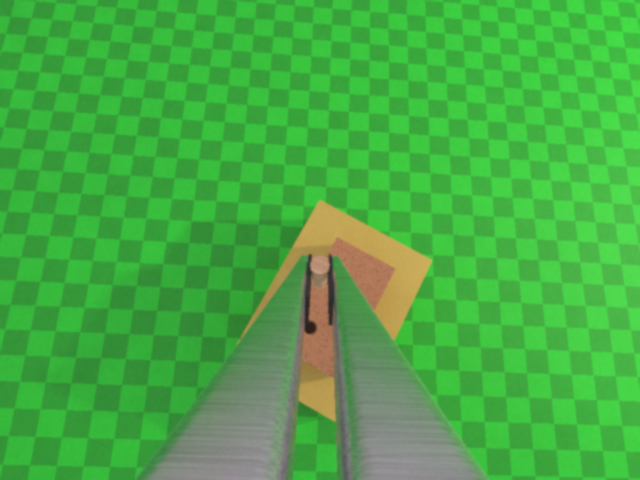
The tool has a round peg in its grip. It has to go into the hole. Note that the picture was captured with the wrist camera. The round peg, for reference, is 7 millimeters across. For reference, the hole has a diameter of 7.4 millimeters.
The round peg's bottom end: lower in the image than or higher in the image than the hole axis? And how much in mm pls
23.2 mm higher

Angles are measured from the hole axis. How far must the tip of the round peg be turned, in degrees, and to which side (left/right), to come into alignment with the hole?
4 degrees, left

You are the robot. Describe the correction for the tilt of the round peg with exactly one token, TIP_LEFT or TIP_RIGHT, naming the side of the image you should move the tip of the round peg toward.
TIP_LEFT

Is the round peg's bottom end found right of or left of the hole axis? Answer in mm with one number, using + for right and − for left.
3.6
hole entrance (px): (310,328)
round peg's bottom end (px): (319,281)
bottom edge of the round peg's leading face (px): (319,288)
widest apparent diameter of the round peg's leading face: 14 px
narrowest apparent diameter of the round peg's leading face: 14 px
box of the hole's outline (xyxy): [303, 321, 316, 334]
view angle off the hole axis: 2°
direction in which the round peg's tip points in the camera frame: [0.00, 0.23, 0.97]
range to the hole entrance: 22.3 cm
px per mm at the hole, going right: 1.8

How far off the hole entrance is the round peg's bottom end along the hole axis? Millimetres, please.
Hard to tell when looking along the axis: about 16 to 39 mm. A look from the side would help.
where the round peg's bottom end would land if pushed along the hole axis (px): (316,287)
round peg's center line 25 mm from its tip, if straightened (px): (323,275)
